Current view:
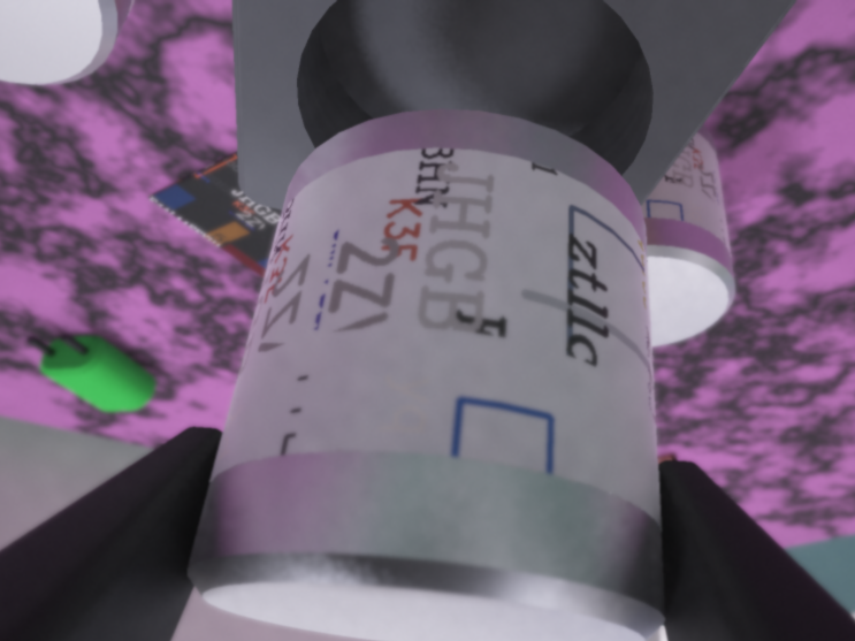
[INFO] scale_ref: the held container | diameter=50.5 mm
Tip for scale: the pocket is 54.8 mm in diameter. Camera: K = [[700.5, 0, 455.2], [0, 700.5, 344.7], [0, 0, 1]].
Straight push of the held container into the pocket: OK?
Yes. It's lined up and straight, so push it straight in.

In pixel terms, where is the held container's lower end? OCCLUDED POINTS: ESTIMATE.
(464, 234)

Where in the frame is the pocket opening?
(472, 122)

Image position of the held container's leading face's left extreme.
(304, 219)

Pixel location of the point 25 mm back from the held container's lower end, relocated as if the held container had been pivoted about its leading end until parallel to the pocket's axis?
(451, 392)

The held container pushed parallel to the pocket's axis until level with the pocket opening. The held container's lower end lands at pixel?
(472, 127)
